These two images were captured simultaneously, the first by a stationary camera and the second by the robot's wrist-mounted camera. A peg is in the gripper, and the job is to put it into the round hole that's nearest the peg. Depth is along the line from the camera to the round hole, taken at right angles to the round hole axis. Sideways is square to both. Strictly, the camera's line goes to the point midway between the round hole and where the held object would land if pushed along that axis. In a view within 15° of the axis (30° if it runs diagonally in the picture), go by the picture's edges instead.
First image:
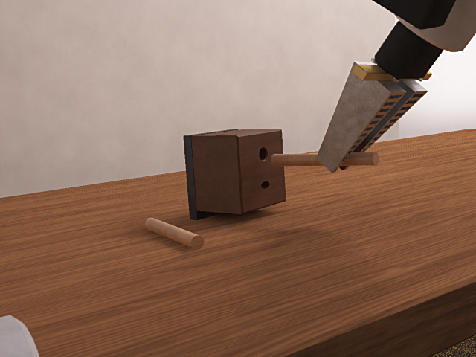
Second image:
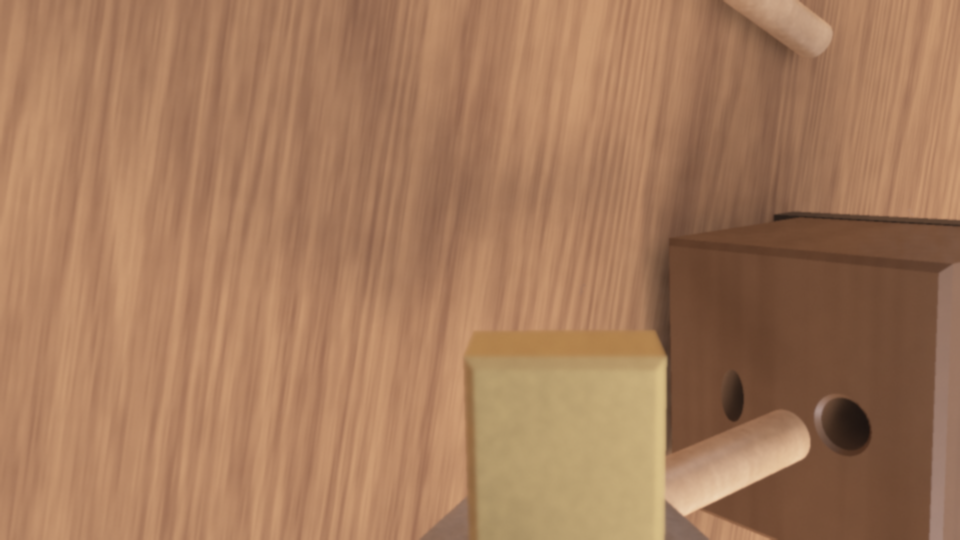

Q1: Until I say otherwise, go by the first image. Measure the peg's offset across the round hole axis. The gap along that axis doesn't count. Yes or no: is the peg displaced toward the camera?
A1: No
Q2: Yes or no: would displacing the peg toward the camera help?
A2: Yes
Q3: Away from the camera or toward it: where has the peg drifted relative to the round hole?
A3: Away from it
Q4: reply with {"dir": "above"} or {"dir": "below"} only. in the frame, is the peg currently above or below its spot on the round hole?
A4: {"dir": "below"}
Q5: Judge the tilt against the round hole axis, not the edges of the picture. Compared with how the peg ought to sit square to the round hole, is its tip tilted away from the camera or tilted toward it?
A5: Toward it
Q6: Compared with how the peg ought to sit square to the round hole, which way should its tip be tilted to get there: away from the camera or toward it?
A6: Away from the camera
